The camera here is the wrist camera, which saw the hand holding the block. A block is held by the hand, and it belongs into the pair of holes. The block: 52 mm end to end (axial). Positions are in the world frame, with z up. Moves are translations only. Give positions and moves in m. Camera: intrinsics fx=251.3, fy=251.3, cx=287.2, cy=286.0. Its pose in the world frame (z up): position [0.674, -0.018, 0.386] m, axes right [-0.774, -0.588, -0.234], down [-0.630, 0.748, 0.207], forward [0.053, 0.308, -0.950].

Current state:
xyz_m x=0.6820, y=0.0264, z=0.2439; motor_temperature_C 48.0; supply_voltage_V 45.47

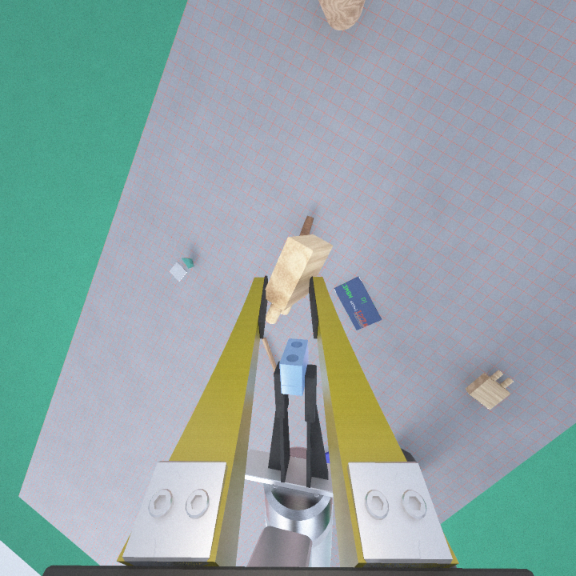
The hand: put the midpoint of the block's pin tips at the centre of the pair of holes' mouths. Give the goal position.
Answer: x=0.6575, y=0.0447, z=0.2297
